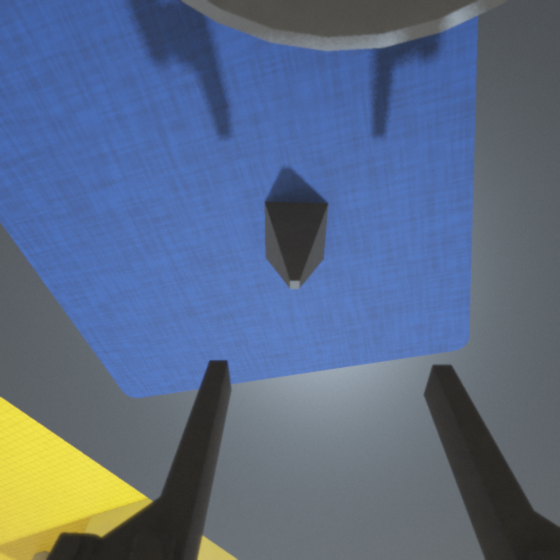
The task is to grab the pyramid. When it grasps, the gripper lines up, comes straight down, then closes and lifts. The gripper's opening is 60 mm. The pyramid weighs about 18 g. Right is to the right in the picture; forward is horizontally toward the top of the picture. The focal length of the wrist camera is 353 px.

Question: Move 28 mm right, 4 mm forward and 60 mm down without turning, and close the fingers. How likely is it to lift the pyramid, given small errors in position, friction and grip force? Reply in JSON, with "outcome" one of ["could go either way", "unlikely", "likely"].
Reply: {"outcome": "unlikely"}

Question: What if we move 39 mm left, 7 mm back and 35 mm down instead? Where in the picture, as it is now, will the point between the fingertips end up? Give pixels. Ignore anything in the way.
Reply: (223, 320)

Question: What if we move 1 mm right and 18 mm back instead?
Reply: (325, 415)

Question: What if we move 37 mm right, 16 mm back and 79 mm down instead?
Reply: (387, 283)
